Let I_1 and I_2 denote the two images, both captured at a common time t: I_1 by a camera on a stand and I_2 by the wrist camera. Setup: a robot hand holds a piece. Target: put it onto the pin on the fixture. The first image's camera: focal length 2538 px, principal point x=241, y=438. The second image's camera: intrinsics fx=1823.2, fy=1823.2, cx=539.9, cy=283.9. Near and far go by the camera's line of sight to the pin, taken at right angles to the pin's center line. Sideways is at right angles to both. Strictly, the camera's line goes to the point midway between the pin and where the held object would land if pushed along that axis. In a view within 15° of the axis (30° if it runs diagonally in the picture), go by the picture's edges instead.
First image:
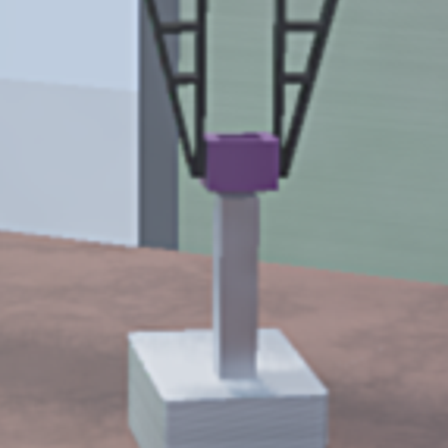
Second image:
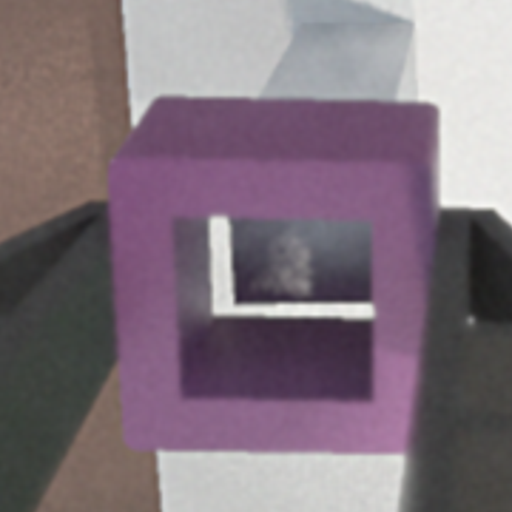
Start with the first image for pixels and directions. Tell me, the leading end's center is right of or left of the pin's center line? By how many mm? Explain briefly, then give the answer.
Leading end at x=238, y=187, pin at x=236, y=194
Gap along the axis ≈ 1.8 mm
Pushed straight on, it lands at x=238, y=194
Its miss has a component of 1.5 px right
Scale that way ≈ 4.02 px/mm
Offset = 1.5 / 4.02 = 0.4 mm
=> right, 0.4 mm
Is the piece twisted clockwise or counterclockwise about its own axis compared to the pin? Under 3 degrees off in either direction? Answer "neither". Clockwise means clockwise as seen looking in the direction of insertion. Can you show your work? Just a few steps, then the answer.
Across its leading end, its midline runs from x=203, y=187 to x=273, y=187
Matched to the pin, that would run from x=203, y=188 to x=272, y=186
So it's rolled about 2° clockwise
=> neither
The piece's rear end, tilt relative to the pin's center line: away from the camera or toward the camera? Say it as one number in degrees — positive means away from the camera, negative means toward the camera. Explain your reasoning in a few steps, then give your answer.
If it were straight, the piece would be seen about 79° from end-on
It's seen about 82° from end-on
Its rear end leans 82 - 79 = 3° away from the camera, so its leading end points toward the camera
=> 3
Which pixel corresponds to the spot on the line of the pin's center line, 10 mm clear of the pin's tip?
x=237, y=154
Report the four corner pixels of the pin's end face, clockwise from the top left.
x=213, y=191, x=252, y=190, x=259, y=197, x=220, y=198
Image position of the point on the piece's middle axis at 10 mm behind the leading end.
x=238, y=147
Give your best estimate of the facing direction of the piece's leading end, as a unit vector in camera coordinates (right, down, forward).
[-0.01, 0.97, 0.23]
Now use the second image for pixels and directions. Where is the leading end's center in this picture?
x=298, y=234
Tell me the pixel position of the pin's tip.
x=307, y=230
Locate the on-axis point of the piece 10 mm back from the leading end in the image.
x=280, y=293
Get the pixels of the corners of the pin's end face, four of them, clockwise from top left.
x=223, y=154, x=383, y=153, x=388, y=303, x=233, y=305
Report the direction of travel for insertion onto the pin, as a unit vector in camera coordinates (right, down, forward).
[-0.02, -0.31, 0.95]
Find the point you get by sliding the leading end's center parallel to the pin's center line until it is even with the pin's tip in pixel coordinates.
x=301, y=226
